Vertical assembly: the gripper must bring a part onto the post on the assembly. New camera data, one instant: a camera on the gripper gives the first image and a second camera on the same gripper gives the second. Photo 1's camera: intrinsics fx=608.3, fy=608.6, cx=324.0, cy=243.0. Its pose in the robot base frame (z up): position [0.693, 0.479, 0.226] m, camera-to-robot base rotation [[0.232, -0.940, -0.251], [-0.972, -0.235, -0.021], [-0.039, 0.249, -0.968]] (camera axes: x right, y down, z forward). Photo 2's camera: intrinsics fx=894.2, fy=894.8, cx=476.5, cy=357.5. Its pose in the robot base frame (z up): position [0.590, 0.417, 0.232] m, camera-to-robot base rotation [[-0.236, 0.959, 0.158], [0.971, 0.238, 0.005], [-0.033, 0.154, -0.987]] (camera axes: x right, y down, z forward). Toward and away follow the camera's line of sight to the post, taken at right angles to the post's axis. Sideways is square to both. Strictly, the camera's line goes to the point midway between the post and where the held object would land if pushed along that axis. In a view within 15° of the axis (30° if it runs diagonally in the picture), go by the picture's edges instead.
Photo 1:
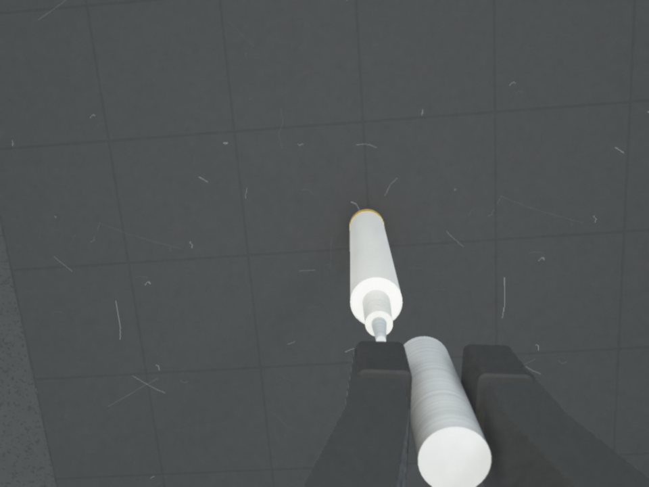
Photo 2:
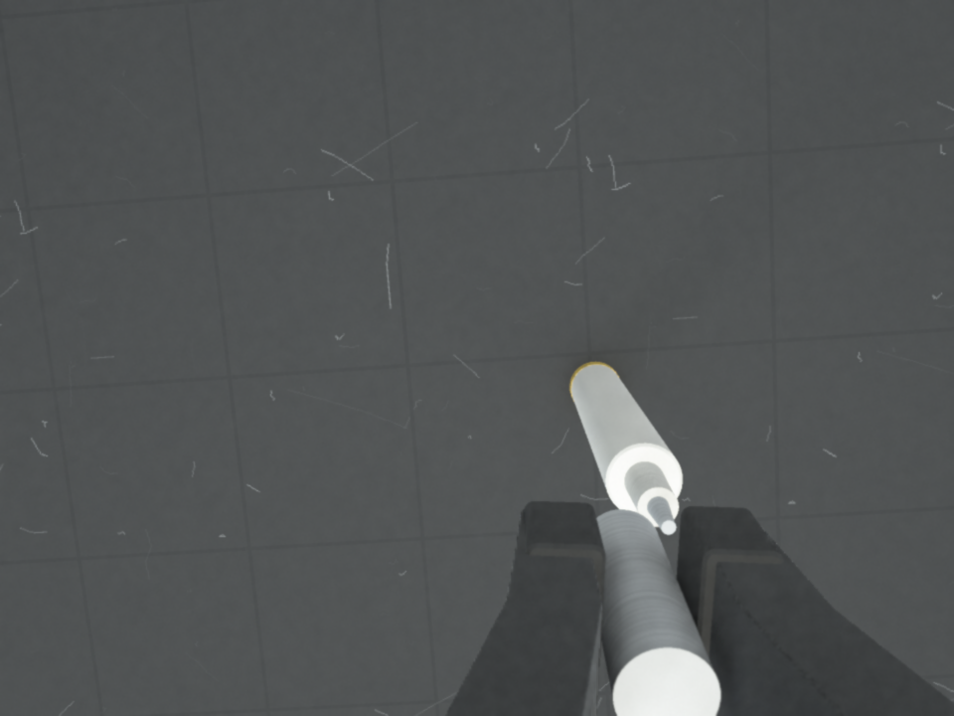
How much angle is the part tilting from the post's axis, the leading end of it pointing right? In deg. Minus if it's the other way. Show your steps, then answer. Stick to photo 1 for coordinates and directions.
Leading end at (423, 360)
30 mm back along its center line: (442, 422)
If it were straight, that would be at (441, 429)
The difference has a component of 2.1 px right
At about 5.36 px/mm, that's 2.1 / 5.36 = 0.4 mm
Its tail end leans asin(0.4 / 30) = 1° that way, so its leading end points left
Final answer: -1
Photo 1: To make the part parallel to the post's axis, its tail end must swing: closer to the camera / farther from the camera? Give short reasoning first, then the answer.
If it were straight, the part would be seen about 26° from end-on
It's seen about 23° from end-on
Its tail end leans 26 - 23 = 3° closer to the camera, so its leading end points farther from the camera
Final answer: farther
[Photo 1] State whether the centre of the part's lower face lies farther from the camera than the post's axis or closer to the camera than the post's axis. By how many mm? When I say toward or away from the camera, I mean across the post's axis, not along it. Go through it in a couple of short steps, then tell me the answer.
Photo 1: leading end at (423, 360), post at (381, 340)
Photo 2: leading end at (621, 544), post at (668, 527)
Let g be the gap along the axis, d the offset away from photo 1's camera, and s the offset to the right in photo 1
s ≈ 9.1 mm
In photo 1 it looks 5.7 mm out along the axis: 0.4 g + 0.91 d - 0.07 s = 5.7
In photo 2 it looks -0.9 mm out along the axis: 0.37 g - 0.89 d - 0.26 s = -0.9
Solving: g = 10.1 mm, d = 2.5 mm
Final answer: farther, 2.5 mm
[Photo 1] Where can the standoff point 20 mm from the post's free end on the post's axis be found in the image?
(385, 377)
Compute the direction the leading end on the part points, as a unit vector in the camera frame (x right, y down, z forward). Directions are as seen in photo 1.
[0.04, -0.20, 0.98]
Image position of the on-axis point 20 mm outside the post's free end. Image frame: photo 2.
(692, 573)
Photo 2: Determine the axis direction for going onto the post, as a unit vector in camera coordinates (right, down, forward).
[0.03, -0.15, 0.99]
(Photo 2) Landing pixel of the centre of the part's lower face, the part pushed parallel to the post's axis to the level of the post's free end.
(613, 523)
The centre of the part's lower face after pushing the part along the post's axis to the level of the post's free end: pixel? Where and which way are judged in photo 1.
(418, 343)
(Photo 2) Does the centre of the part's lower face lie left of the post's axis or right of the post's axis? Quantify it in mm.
left, 8.3 mm
